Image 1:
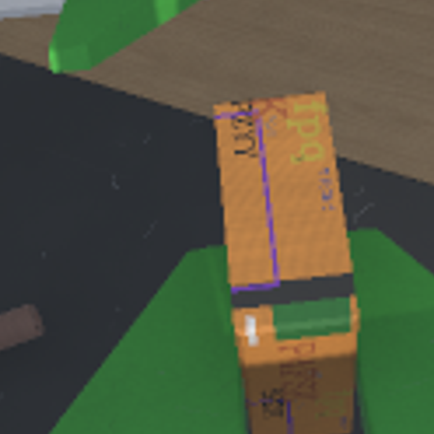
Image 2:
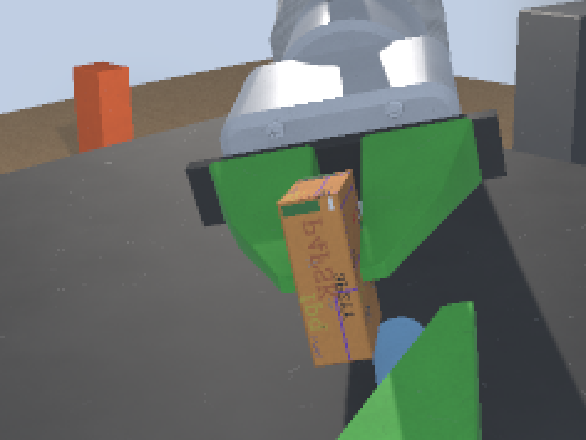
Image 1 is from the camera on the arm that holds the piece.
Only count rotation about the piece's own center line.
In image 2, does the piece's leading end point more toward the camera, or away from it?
Toward
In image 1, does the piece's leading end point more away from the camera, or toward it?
Away
